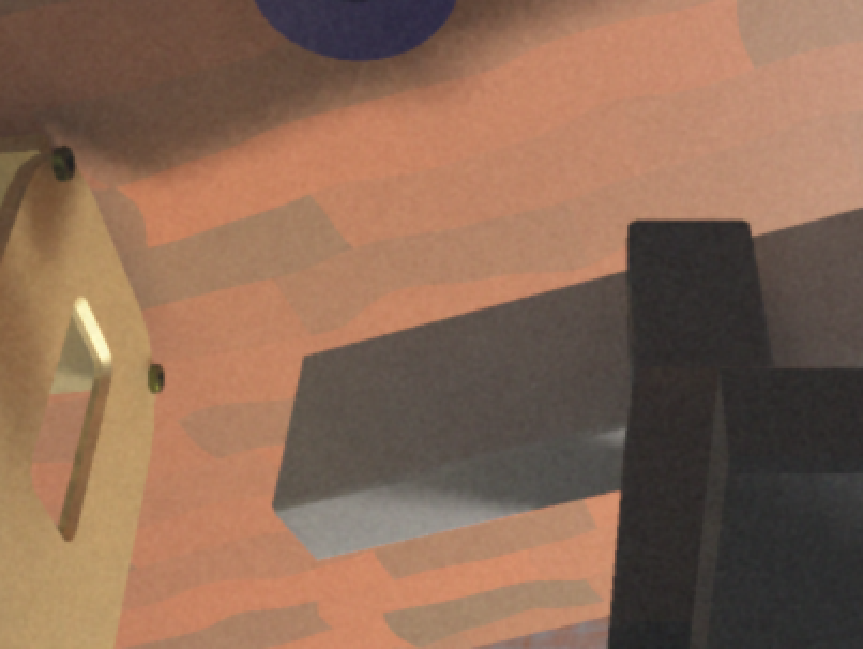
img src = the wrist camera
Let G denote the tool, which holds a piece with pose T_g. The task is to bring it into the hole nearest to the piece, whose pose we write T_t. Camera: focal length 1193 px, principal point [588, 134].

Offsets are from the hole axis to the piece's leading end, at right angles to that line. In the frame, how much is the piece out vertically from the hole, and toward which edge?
7 mm, toward the bottom edge
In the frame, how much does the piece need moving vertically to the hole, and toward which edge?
7 mm, toward the top edge
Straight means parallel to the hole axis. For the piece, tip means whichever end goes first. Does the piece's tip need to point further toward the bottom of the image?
No
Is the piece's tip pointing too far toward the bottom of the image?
Yes
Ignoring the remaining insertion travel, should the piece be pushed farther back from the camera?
No.
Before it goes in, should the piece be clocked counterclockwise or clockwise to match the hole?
counterclockwise
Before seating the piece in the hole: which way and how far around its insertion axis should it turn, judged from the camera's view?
counterclockwise 4°
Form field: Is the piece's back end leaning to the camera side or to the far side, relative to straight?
The back end leans 17° to the camera side.
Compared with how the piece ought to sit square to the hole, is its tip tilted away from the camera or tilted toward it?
Away from the camera
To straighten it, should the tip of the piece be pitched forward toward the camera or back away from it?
The tip should be pitched forward toward the camera.
